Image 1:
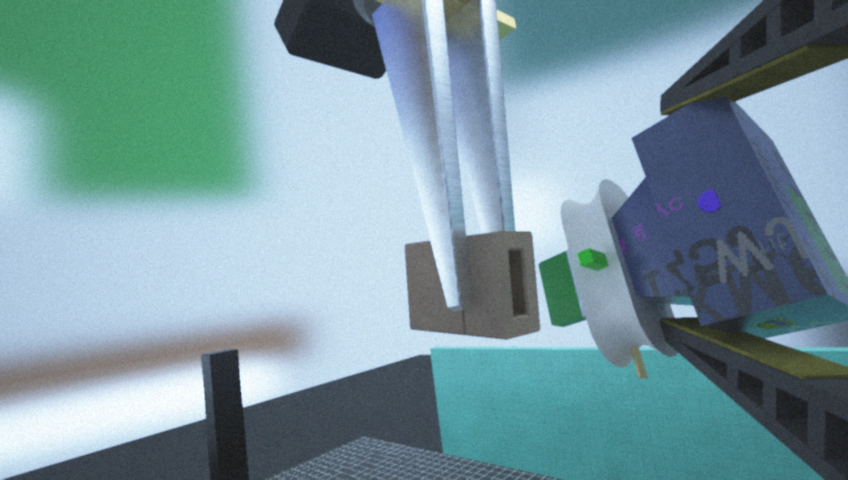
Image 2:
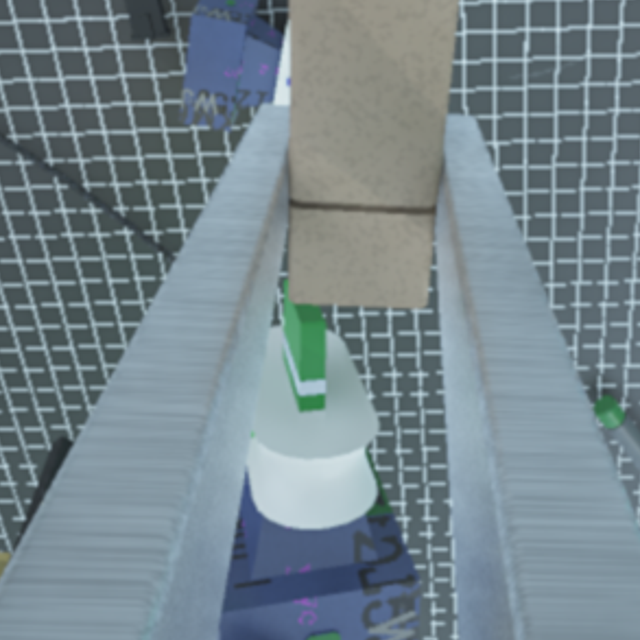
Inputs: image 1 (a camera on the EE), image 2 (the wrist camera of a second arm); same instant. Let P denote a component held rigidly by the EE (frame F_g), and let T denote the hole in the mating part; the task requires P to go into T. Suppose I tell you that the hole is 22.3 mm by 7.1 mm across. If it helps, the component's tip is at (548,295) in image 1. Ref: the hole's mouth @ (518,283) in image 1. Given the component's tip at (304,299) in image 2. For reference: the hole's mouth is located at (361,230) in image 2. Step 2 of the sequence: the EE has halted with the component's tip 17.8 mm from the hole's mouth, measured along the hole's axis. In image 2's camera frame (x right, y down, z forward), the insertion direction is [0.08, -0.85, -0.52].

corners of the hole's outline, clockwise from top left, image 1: (509,250), (522,250), (527,314), (514,317)
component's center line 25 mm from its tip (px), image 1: (627,264)
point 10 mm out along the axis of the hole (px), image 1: (543,282)
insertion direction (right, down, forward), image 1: [-0.65, 0.09, 0.76]
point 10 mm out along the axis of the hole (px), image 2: (359,278)
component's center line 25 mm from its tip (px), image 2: (302,429)
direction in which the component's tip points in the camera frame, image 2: [0.04, -0.97, -0.23]
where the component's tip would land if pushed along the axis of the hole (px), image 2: (305,216)
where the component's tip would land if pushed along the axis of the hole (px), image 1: (501,294)

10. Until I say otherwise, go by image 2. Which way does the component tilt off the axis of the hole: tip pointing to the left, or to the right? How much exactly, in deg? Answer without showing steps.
left, 1°

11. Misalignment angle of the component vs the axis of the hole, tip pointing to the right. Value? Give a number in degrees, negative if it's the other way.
-1

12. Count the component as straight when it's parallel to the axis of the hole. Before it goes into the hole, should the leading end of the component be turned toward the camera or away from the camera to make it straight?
toward

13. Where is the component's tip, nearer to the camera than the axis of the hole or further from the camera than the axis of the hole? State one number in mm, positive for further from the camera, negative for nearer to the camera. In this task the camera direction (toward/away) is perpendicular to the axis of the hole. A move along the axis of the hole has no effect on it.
3.4

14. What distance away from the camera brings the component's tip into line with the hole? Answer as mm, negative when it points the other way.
-3.4

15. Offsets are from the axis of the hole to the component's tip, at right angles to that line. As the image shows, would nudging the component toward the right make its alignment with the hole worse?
No

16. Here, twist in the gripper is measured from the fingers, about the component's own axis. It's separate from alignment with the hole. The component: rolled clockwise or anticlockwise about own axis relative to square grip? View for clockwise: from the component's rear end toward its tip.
clockwise

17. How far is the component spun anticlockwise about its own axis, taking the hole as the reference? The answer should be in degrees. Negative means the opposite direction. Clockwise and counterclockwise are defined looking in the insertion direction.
-14

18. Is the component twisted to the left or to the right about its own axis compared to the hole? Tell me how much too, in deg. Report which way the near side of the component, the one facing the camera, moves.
right, 14°
